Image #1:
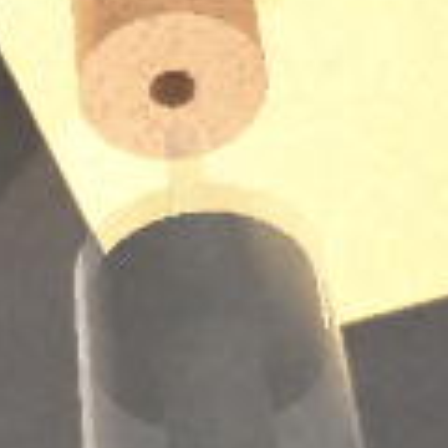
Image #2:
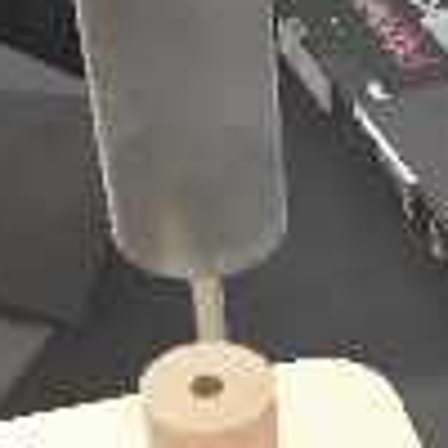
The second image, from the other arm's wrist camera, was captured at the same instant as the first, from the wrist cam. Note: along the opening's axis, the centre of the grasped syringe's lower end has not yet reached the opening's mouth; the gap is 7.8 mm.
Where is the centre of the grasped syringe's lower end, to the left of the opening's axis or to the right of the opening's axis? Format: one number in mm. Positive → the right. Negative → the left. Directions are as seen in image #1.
0
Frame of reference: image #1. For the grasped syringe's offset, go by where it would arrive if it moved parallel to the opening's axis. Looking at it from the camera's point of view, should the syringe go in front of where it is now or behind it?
behind
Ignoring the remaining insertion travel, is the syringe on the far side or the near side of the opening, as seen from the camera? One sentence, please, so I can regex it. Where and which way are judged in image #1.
It is on the near side.
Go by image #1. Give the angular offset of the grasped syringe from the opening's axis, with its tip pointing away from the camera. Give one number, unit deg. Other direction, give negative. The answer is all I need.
0.0
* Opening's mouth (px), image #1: (172, 89)
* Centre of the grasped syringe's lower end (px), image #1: (182, 136)
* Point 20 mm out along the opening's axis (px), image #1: (193, 253)
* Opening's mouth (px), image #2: (207, 386)
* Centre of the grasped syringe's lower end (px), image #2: (212, 337)
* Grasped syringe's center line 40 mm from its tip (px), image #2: (176, 21)
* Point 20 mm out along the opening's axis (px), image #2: (190, 251)
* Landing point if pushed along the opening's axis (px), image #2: (218, 387)
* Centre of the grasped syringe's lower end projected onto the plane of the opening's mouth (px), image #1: (174, 76)
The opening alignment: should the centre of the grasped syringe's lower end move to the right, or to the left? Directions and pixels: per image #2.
Left
